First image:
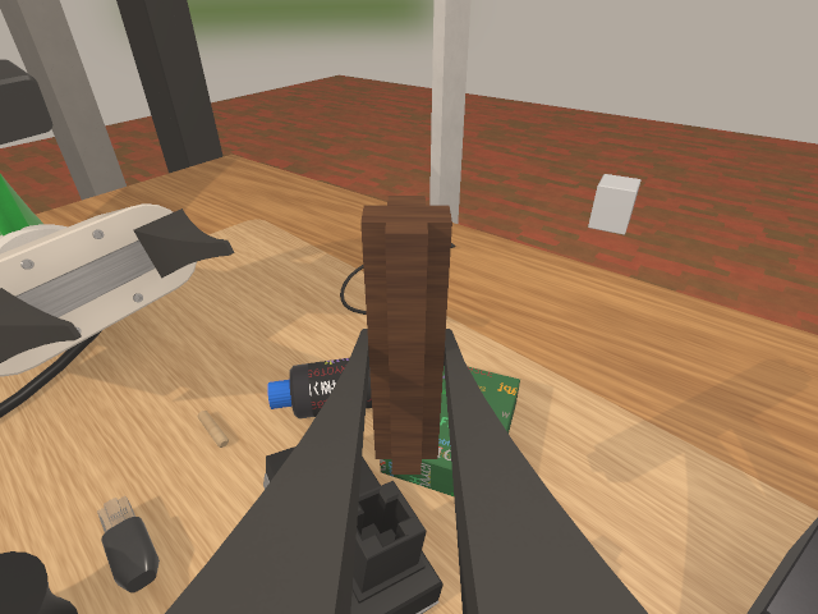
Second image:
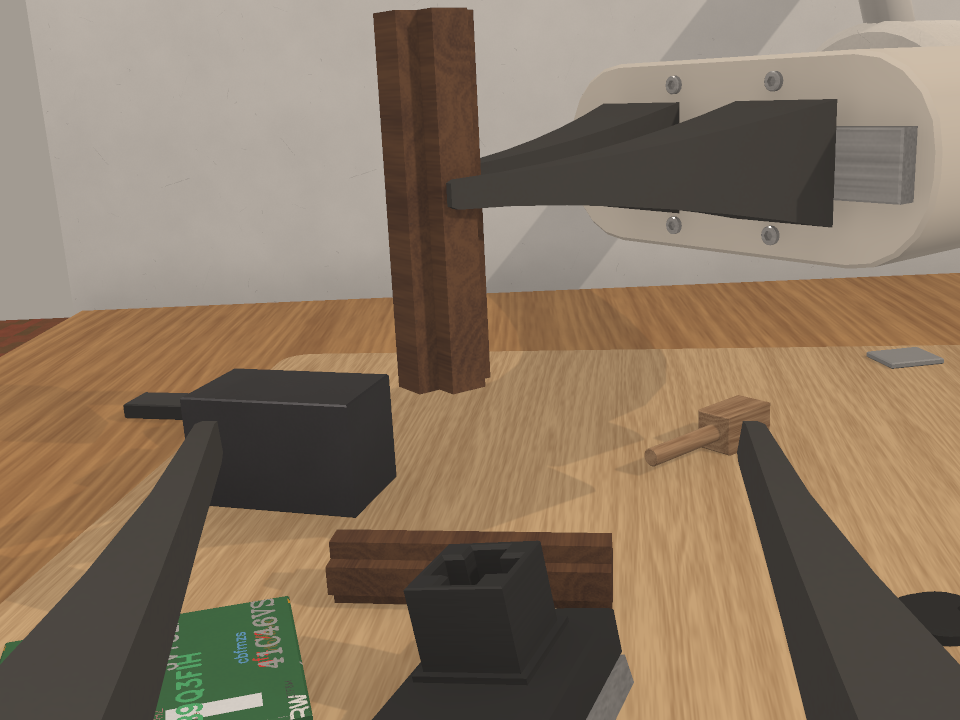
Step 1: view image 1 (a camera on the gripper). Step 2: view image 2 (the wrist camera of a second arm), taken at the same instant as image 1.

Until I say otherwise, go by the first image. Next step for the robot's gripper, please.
Swing the gripped cross-shaped piece's rear end 7 degrees to the right and 7 degrees further from the camera, pivoting on its tip. Turn it 31 degrees anticlockwise, as seen from its rear end. Move the gripped cross-shaped piece 4 mm to the left and 5 mm further from the camera. Then slide it straight in.
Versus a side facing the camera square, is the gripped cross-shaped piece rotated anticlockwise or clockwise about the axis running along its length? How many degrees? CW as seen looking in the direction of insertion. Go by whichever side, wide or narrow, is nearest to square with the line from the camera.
0 degrees
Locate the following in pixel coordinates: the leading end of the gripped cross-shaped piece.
x=406, y=447
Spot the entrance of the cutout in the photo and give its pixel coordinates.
x=381, y=516
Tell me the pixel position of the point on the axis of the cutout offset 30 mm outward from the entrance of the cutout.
x=391, y=459
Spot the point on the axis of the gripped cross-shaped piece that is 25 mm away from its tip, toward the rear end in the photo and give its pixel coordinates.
x=406, y=392
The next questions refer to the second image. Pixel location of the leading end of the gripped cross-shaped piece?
x=445, y=382
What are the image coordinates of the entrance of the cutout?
x=473, y=563
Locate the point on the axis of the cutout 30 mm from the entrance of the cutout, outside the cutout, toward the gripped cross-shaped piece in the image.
x=445, y=440
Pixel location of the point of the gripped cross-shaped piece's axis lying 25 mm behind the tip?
x=438, y=273
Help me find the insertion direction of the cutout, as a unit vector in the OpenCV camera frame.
[0.21, 0.96, 0.19]
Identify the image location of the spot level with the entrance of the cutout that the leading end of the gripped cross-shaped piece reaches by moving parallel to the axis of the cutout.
x=483, y=552
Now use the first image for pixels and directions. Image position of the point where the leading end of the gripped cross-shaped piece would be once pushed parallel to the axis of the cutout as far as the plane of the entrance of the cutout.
x=390, y=530
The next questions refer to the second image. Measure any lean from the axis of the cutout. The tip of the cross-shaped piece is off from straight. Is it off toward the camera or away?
away
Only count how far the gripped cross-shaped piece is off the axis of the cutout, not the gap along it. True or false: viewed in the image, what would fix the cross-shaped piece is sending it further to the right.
False
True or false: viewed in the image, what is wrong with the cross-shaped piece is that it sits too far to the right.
True
